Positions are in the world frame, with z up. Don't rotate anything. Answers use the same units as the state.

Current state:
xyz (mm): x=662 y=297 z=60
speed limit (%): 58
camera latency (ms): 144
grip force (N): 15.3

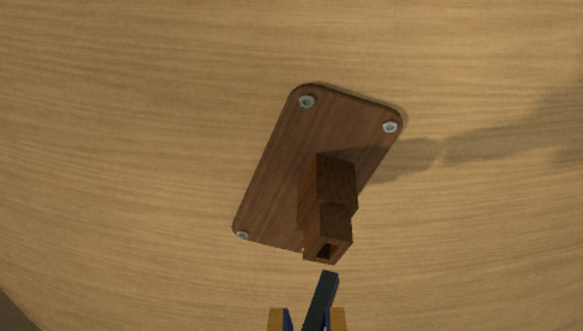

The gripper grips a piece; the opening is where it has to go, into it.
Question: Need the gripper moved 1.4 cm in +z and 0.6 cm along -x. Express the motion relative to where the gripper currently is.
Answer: x=-6 y=0 z=14
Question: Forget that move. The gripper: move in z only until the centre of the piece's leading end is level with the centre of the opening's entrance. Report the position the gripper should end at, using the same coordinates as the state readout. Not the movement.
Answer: x=662 y=297 z=50
